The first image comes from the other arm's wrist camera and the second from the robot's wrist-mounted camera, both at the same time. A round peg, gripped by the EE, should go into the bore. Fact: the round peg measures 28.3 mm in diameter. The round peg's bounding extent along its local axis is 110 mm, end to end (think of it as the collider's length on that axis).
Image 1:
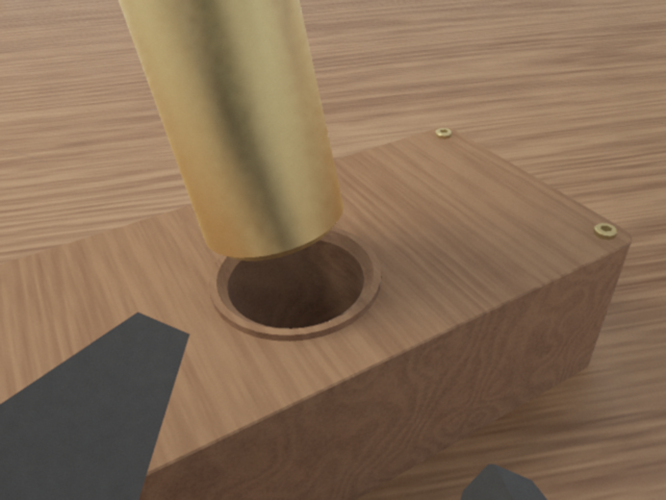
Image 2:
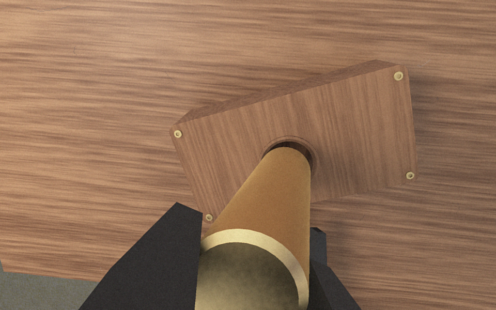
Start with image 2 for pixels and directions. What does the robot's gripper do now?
Swing the round peg's tail end 6° right and 11° away from the camera, pivoting on its tip. Move the round peg 0.25 cm right and 0.15 cm away from the camera. Then slide it straight in.
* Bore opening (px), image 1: (295, 272)
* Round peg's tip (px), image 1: (276, 228)
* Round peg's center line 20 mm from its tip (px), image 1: (249, 133)
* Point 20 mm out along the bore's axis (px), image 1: (286, 192)
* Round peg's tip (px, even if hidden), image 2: (284, 171)
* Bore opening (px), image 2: (288, 165)
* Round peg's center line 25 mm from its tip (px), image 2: (280, 183)
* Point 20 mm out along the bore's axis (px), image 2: (290, 180)
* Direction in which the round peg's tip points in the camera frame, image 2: [0.20, -0.19, 0.96]
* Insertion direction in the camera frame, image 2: [0.08, -0.36, 0.93]
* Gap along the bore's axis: 1.13 cm
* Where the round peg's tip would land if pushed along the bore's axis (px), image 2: (284, 163)
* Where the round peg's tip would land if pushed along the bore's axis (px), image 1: (281, 271)
